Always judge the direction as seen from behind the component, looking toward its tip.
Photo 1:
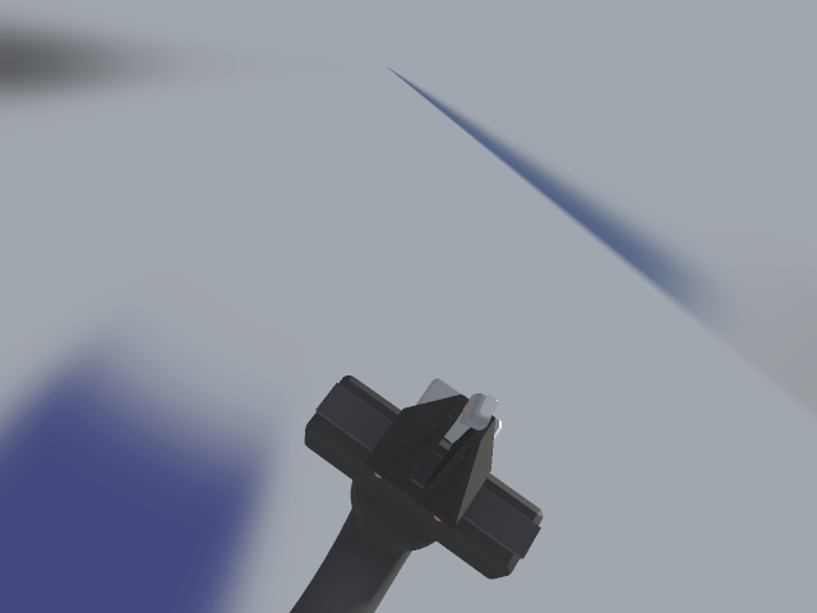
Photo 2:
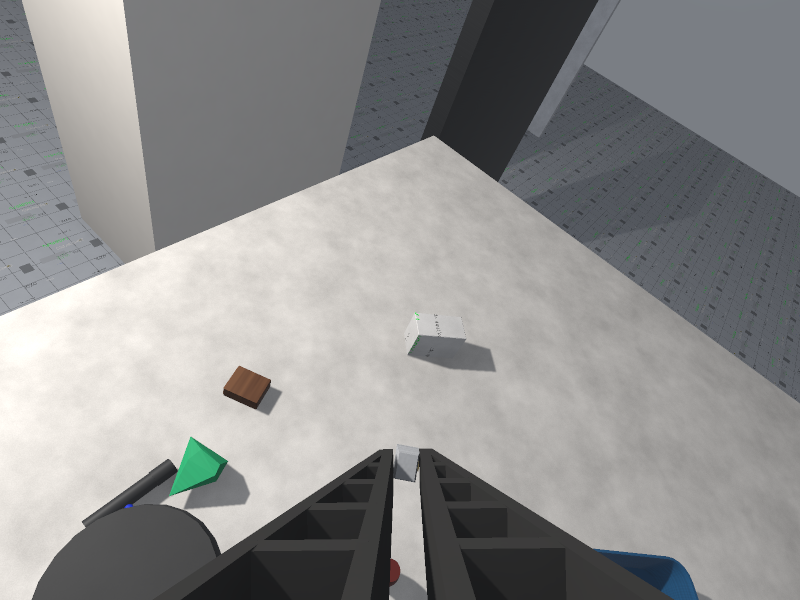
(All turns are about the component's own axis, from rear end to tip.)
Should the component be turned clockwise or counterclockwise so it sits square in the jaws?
Counterclockwise
